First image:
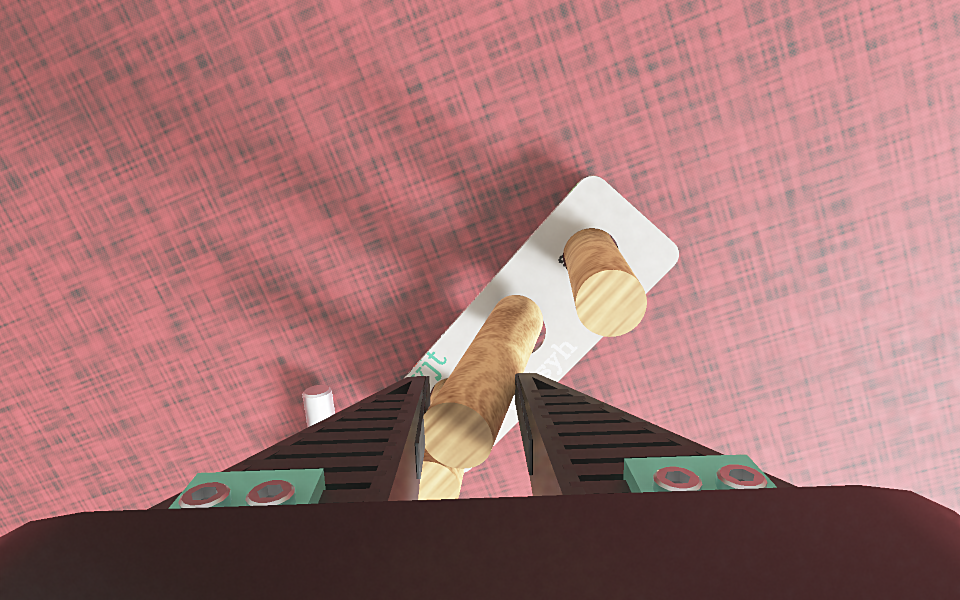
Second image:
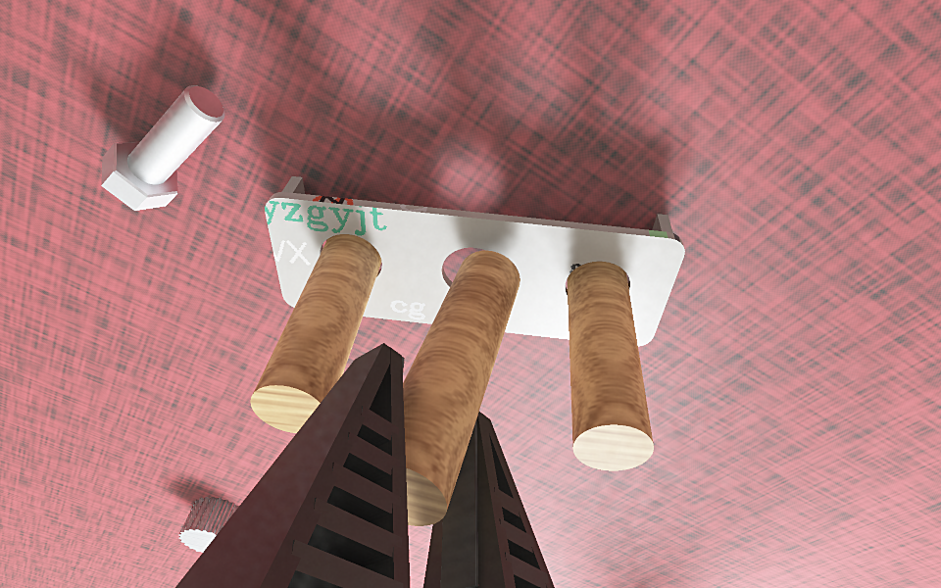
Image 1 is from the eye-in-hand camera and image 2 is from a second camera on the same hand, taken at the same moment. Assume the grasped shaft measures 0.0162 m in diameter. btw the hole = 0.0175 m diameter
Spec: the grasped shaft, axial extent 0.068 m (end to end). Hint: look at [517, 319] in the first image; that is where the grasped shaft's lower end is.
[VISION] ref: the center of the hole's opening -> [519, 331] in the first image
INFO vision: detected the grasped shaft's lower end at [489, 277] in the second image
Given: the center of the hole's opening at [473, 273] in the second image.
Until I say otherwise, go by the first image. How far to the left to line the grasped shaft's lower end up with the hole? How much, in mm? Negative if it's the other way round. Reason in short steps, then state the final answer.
Tip at [517, 319], hole at [519, 331]
Gap along the axis ≈ 6.6 mm
Pushed straight in, it lands at [518, 312]
Its miss has a component of 2.7 px to the left
Scale that way ≈ 3.06 px/mm
Offset = 2.7 / 3.06 = 0.9 mm
=> -0.9
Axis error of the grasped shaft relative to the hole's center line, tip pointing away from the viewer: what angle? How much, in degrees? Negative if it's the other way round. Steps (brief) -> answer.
Tip at [517, 319]
50 mm back along its center line: [477, 395]
If it were straight, that would be at [511, 386]
The difference has a component of 13.5 px away from the viewer
At about 3.84 px/mm, that's 13.5 / 3.84 = 3.5 mm
Its back end leans asin(3.5 / 50) = 4° that way, so its tip points toward the viewer
=> -4
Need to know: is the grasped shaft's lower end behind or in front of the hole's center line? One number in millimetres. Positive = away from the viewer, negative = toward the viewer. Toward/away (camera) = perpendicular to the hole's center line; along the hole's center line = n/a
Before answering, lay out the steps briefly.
The first image: tip at [517, 319], hole at [519, 331]
The second image: tip at [489, 277], hole at [473, 273]
Let g be the gap along the axis, d the offset away from the first image's camera, and s the offset to the right in the first image
s ≈ -0.9 mm
In the first image it looks -3.9 mm out along the axis: 0.34 g + 0.94 d + 0.01 s = -3.9
In the second image it looks 0.4 mm out along the axis: 0.64 g + 0.5 d + 0.59 s = 0.4
Solving: g = 6.5 mm, d = -6.5 mm
=> -6.5
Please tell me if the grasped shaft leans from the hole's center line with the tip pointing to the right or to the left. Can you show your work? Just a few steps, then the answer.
Tip at [517, 319]
50 mm back along its center line: [477, 395]
If it were straight, that would be at [511, 386]
The difference has a component of 33.8 px to the left
At about 4.2 px/mm, that's 33.8 / 4.2 = 8.0 mm
Its back end leans asin(8.0 / 50) = 9° that way, so its tip points to the right
=> Right
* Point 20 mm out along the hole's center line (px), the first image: [517, 354]
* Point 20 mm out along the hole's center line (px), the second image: [465, 323]
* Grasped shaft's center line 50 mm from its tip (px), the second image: [432, 417]
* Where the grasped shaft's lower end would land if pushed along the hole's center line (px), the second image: [491, 261]
